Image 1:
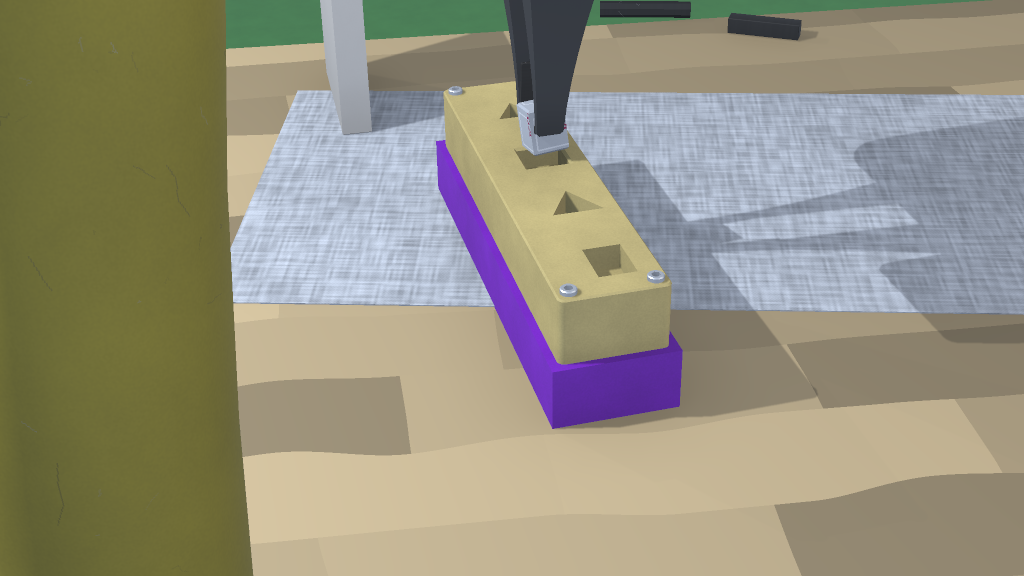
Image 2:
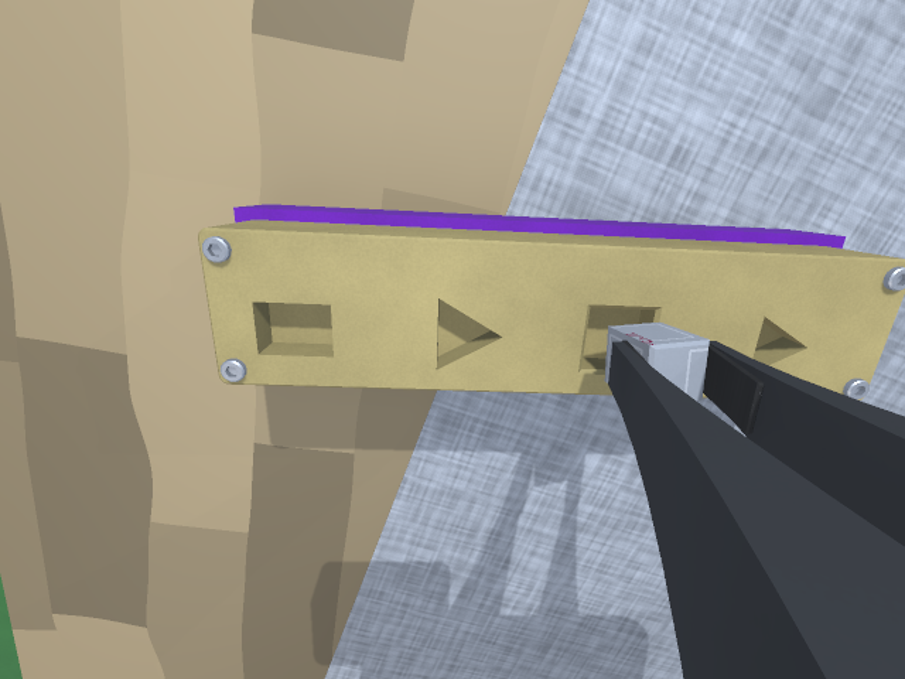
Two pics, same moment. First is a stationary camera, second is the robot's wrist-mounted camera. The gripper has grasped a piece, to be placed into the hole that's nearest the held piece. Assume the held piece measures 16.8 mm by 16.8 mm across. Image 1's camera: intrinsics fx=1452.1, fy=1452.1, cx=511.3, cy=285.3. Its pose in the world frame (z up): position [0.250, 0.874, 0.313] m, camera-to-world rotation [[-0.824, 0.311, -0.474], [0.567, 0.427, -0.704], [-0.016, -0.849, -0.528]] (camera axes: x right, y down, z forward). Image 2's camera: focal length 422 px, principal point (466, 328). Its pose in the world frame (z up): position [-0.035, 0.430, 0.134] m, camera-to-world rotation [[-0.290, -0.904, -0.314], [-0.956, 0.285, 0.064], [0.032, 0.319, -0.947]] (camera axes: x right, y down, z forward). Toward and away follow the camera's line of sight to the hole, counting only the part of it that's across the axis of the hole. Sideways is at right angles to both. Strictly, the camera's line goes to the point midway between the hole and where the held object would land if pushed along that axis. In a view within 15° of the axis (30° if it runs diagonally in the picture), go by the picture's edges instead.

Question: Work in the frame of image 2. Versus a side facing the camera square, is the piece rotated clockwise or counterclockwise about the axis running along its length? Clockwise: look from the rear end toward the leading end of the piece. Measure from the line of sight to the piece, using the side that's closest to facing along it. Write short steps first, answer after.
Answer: Across its leading end, its midline runs from (628, 374) to (632, 326)
Square to the camera, that would run from (618, 372) to (643, 328)
So it's rolled about 29° counterclockwise
=> Counterclockwise
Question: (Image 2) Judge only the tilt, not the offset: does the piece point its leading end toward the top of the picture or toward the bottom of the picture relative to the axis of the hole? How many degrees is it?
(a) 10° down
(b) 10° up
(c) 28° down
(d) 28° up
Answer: a
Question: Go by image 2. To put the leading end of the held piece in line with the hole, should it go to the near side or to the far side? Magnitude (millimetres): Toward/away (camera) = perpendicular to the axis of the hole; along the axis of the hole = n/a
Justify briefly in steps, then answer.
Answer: Image 2: leading end at (630, 350), hole at (619, 341)
Image 1: leading end at (545, 148), hole at (543, 155)
Let g be the gap along the axis, d the offset away from image 2's camera, and s the offset downward in image 2
s ≈ -0.2 mm
In image 2 it looks 4.2 mm out along the axis: 0.49 g + 0.87 d = 4.2
In image 1 it looks 3.4 mm out along the axis: 0.89 g + 0.41 d - 0.18 s = 3.4
Solving: g = 2.1 mm, d = 3.6 mm
=> 3.6 mm to the near side
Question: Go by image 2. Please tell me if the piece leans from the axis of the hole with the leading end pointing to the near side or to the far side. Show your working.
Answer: Leading end at (630, 350)
20 mm back along its center line: (675, 373)
If it were straight, that would be at (662, 379)
The difference has a component of 5.6 px to the far side
At about 3.44 px/mm, that's 5.6 / 3.44 = 1.6 mm
Its rear end leans asin(1.6 / 20) = 5° that way, so its leading end points to the near side
=> Near side
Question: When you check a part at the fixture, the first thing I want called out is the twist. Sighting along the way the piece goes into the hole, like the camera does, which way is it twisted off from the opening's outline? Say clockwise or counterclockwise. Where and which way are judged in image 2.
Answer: counterclockwise
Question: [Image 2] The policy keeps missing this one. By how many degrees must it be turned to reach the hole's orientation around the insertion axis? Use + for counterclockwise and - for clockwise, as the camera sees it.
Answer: -4°
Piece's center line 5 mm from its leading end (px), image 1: (544, 137)
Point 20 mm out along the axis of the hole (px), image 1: (542, 115)
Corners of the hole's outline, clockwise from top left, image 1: (516, 149), (557, 143), (570, 162), (527, 168)
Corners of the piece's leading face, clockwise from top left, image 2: (609, 328), (655, 324), (650, 372), (606, 376)
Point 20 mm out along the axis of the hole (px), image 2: (648, 368)
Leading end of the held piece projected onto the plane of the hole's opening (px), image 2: (627, 348)
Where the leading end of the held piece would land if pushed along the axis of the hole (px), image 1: (545, 152)
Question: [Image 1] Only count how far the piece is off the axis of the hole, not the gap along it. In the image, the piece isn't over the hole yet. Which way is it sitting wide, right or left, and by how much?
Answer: Right, 1.2 mm
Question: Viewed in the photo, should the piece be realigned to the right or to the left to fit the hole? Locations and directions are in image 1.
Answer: Left
